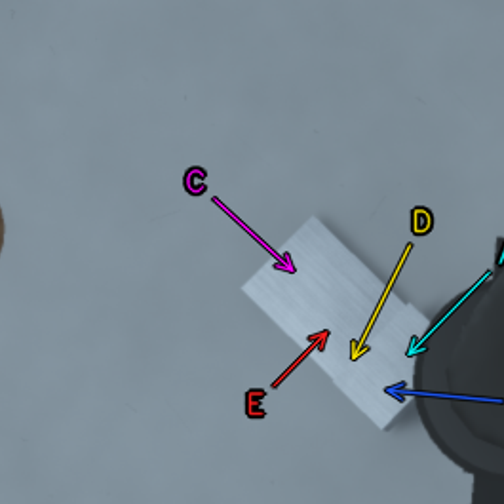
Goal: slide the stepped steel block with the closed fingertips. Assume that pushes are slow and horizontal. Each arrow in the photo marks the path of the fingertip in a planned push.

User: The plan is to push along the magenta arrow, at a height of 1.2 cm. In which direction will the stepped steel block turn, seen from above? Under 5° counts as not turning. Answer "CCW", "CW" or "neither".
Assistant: neither
